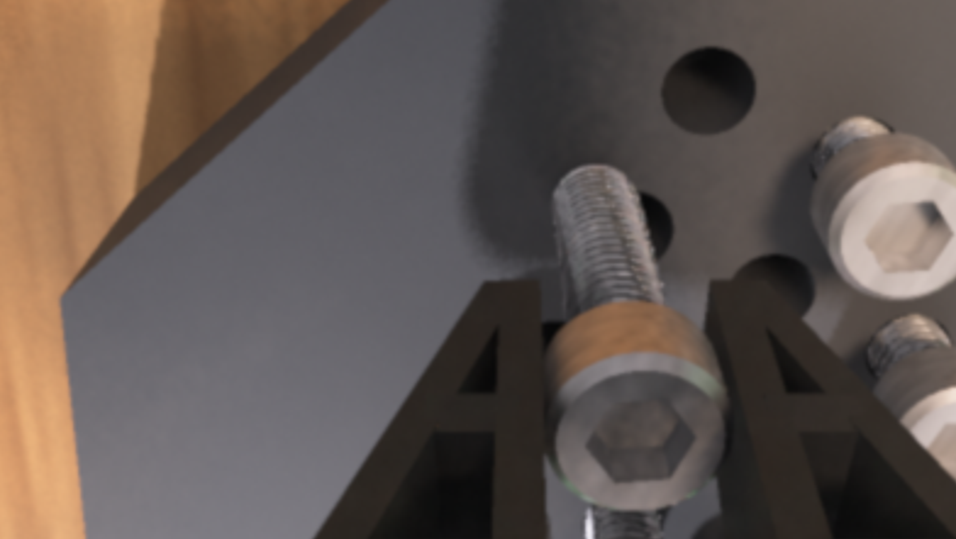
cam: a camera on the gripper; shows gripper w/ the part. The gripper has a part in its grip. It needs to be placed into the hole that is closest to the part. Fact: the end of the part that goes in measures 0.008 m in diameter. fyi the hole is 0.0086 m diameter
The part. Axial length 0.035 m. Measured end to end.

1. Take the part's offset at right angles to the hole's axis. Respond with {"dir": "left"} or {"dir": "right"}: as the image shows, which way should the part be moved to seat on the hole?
{"dir": "right"}
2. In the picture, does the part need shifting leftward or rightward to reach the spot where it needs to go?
It needs shifting rightward.
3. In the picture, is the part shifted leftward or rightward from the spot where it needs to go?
It's shifted leftward.
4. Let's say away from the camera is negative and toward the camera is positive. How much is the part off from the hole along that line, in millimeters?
+4 mm
